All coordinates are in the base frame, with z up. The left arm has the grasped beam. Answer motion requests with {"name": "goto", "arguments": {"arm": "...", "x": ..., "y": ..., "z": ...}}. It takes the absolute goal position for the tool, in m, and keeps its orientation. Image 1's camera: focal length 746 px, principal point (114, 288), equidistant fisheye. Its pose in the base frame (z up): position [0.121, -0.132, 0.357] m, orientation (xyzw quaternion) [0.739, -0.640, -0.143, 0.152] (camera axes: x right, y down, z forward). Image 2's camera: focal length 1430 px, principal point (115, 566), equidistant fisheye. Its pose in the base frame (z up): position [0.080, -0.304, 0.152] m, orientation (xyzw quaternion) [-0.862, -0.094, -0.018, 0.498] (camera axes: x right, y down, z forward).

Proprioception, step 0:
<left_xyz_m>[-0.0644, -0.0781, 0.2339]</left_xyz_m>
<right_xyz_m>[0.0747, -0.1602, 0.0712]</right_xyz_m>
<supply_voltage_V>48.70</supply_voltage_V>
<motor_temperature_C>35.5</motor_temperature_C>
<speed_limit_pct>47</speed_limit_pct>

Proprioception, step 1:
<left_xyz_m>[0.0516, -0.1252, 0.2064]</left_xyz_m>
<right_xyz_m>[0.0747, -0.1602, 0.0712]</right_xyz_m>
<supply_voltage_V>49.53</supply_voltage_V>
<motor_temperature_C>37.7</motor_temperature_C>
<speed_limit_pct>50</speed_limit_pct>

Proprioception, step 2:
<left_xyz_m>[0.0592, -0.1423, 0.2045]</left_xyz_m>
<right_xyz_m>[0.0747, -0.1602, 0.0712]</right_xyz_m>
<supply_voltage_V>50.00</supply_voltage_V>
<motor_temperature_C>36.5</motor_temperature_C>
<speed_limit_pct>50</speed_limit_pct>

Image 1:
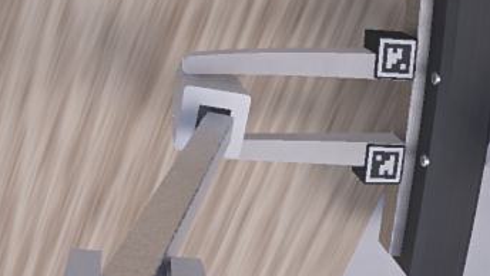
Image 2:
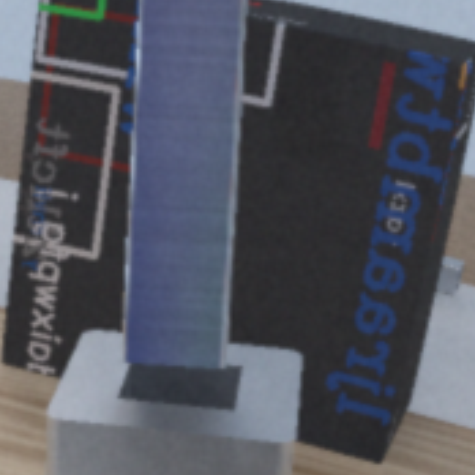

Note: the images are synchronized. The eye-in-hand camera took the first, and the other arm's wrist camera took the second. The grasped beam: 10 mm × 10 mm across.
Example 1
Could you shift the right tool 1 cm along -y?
{"name": "goto", "arguments": {"arm": "right", "x": 0.0747, "y": -0.1702, "z": 0.0712}}
